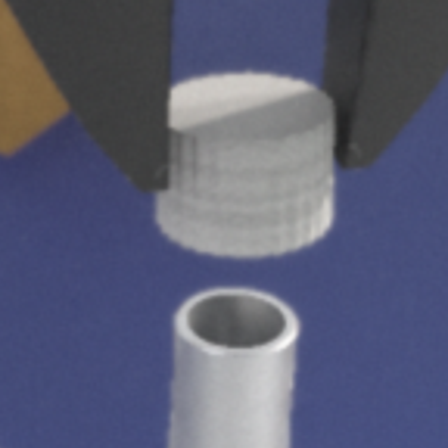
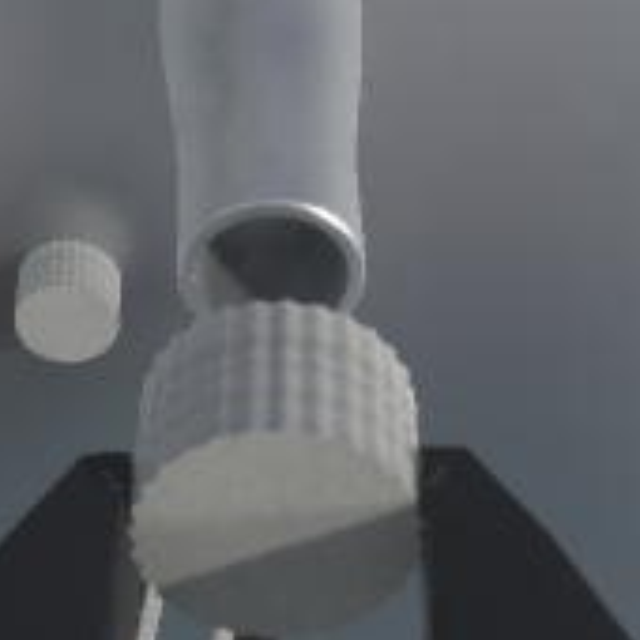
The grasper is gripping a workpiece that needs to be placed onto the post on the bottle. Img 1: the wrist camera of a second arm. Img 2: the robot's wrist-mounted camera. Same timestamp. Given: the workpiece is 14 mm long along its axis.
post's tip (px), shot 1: (236, 320)
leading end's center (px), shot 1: (243, 216)
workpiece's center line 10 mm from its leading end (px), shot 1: (244, 138)
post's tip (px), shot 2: (272, 277)
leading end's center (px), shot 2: (278, 408)
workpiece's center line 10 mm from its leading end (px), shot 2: (276, 499)
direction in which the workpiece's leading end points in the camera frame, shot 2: [-0.02, -0.67, 0.75]
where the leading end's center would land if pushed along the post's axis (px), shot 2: (273, 281)
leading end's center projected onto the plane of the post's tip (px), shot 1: (237, 321)
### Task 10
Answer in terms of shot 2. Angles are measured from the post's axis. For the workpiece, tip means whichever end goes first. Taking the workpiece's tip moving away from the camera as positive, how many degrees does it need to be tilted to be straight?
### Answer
-2.8°
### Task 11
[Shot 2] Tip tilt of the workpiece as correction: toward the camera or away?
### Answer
As correction, the tip should be tilted 2.8° toward the camera.
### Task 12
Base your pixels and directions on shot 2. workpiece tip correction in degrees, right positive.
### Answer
-2.2
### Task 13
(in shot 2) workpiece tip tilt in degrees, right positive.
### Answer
2.2
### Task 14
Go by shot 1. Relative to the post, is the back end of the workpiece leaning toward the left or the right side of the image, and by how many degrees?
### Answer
Toward the left side, 2.9 degrees
